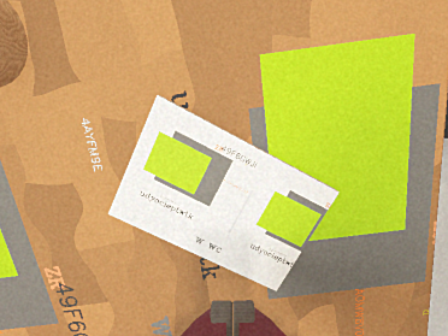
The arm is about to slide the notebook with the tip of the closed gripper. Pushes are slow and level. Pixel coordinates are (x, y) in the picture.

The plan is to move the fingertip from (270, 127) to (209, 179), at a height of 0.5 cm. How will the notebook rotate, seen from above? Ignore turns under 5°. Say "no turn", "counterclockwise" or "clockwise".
counterclockwise
